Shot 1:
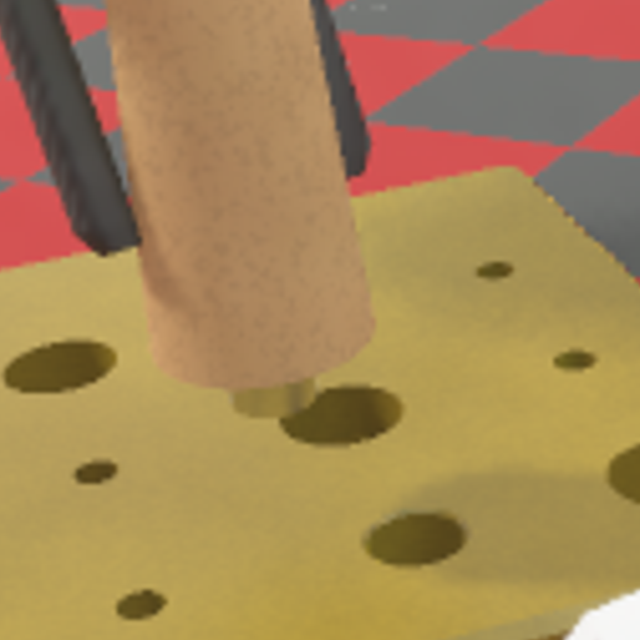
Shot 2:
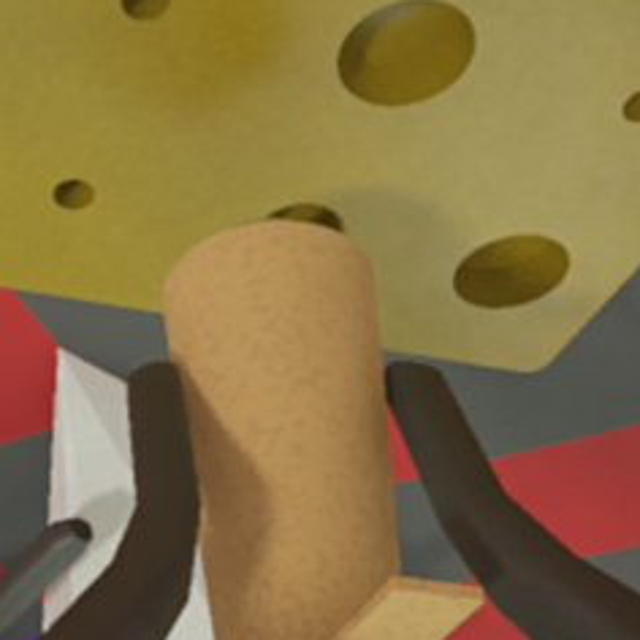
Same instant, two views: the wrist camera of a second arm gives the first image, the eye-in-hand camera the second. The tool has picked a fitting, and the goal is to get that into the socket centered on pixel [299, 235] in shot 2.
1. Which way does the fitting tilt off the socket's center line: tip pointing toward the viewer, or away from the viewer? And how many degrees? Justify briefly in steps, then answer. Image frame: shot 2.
If it were straight, the fitting would be seen about 48° from end-on
It's seen about 48° from end-on
Its tail end leans 48 - 48 = 0°
So: 0°

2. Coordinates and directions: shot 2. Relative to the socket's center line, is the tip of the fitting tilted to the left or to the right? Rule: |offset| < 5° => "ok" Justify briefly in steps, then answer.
Tip at [261, 244]
30 mm back along its center line: [299, 564]
If it were straight, that would be at [299, 564]
The difference has a component of 0.0 px to the right
At about 14.56 px/mm, that's 0.0 / 14.56 = 0.0 mm
Its tail end leans asin(0.0 / 30) = 0° that way
So: ok

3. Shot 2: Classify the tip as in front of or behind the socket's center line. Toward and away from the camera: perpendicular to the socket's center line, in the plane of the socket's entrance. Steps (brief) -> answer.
Shot 2: tip at [261, 244], socket at [299, 235]
Shot 1: tip at [273, 398], socket at [415, 536]
Let g be the gap along the axis, d the offset away from shot 2's camera, and s the offset to the right in shot 2
s ≈ -3.3 mm
In shot 2 it looks 0.3 mm out along the axis: 0.74 g + 0.67 d + 0.01 s = 0.3
In shot 1 it looks 11.9 mm out along the axis: 0.85 g - 0.41 d + 0.35 s = 11.9
Solving: g = 10.2 mm, d = -10.7 mm
So: in front

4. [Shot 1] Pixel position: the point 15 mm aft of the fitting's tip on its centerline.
[242, 214]

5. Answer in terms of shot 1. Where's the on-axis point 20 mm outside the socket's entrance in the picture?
[387, 301]

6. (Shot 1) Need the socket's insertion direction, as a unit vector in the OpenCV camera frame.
[0.09, 0.79, 0.61]

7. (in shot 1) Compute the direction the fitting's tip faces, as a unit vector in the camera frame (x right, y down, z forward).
[0.09, 0.79, 0.61]

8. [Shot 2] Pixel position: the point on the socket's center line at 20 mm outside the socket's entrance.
[324, 409]

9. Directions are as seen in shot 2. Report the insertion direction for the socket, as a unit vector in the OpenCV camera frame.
[0.01, -0.81, 0.58]

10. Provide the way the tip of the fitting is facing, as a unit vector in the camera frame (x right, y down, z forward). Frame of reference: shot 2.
[0.01, -0.81, 0.58]

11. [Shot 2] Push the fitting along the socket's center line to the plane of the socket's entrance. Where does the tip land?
[251, 158]

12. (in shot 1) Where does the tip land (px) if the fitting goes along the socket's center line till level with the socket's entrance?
[292, 510]

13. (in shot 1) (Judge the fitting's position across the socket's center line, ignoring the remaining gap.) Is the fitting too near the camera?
No
